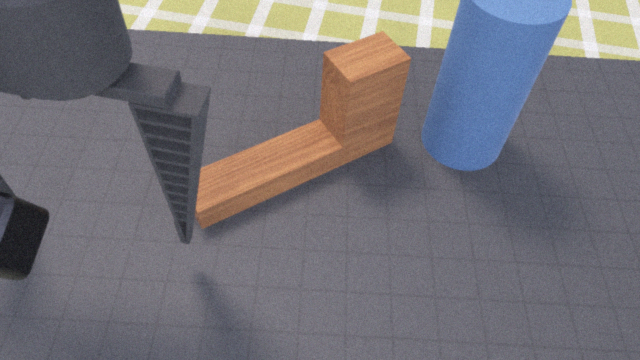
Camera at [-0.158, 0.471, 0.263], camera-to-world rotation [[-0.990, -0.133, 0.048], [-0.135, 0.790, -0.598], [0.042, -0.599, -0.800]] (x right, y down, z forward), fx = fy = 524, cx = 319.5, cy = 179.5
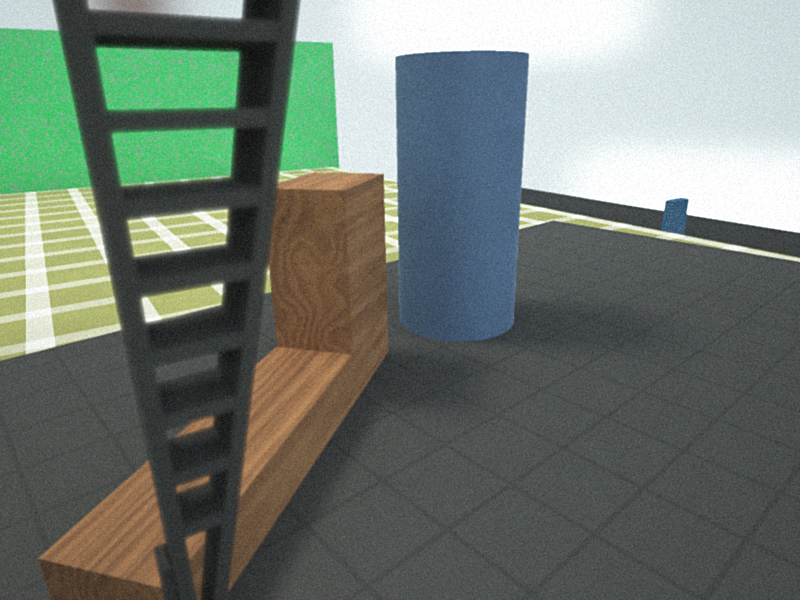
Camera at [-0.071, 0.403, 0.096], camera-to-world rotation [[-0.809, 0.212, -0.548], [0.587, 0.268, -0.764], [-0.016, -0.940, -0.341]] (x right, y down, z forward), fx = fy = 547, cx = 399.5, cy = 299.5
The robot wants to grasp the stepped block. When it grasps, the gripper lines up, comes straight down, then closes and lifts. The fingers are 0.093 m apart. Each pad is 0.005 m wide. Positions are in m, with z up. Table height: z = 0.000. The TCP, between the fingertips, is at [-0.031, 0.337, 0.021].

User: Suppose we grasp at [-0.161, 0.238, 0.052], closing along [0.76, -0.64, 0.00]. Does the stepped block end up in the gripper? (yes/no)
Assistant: yes
